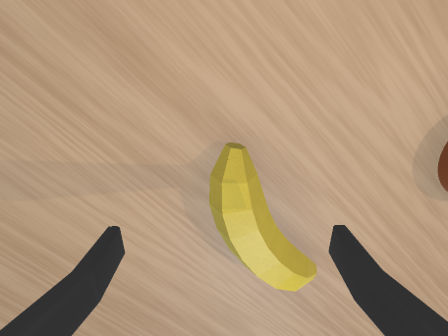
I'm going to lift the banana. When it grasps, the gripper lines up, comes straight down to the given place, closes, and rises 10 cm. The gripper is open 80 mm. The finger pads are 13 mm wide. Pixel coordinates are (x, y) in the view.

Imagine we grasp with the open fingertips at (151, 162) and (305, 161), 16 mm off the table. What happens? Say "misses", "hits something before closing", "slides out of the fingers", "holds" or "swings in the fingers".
slides out of the fingers
